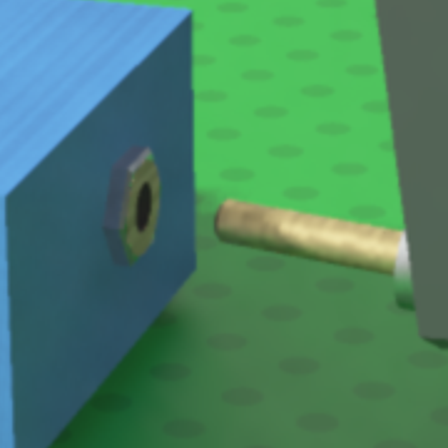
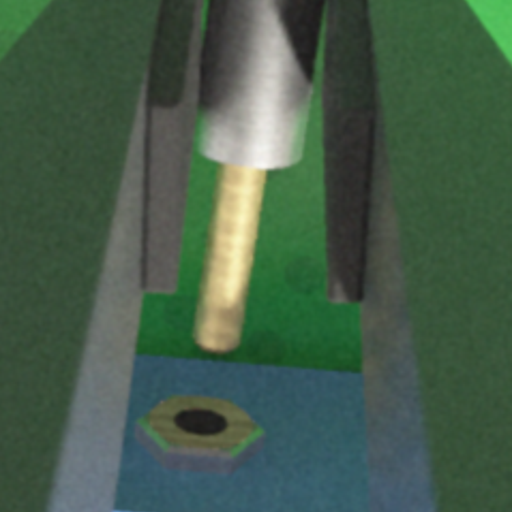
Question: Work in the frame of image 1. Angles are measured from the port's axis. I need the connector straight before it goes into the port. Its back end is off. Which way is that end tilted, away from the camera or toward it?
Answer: Toward the camera.

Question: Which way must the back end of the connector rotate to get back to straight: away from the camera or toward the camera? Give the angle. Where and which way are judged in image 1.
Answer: Away from the camera, 1.5°

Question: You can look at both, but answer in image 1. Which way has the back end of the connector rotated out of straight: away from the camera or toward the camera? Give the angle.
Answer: Toward the camera, 1.5°

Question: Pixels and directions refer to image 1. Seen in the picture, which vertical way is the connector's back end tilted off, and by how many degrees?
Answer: Down, 3.8°

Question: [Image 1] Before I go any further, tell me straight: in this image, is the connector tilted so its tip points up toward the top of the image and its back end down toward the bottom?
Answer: Yes
